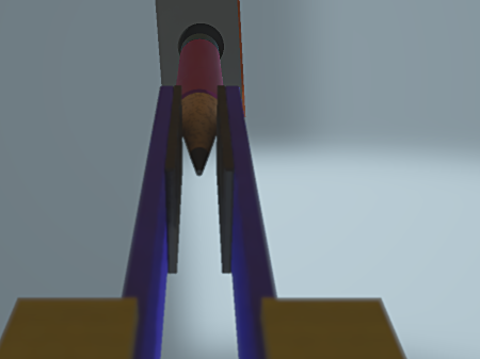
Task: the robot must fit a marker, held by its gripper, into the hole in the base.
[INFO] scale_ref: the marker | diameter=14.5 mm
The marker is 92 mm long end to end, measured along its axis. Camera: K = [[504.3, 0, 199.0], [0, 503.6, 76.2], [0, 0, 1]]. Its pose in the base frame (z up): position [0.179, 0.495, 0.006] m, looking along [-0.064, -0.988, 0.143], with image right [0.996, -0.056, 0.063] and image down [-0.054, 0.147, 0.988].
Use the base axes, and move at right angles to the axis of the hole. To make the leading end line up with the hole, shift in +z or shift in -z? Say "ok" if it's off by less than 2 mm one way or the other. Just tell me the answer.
ok
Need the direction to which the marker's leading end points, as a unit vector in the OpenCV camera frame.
[0.00, -0.32, 0.95]
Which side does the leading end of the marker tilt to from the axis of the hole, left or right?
Left
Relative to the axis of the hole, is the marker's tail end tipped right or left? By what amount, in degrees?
Right, 3°
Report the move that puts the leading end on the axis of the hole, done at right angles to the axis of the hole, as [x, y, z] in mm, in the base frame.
[-0.5, 0.0, -0.3]
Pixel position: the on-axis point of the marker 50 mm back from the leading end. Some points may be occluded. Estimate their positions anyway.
[199, 99]
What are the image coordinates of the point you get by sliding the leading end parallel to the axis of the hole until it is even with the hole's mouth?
[202, 47]
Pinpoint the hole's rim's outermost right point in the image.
[223, 46]
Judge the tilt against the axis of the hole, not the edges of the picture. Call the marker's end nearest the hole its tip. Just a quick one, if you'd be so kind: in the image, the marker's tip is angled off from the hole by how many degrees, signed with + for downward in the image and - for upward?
-10°
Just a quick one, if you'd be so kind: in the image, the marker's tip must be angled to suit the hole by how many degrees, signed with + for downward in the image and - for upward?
+10°
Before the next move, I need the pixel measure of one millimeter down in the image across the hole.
2.4
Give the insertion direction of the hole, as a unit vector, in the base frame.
[0.00, -1.00, 0.00]
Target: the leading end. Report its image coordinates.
[199, 51]
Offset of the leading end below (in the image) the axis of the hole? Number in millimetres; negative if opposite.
0.3
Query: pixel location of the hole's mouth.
[200, 46]
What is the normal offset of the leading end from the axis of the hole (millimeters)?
0.6 mm
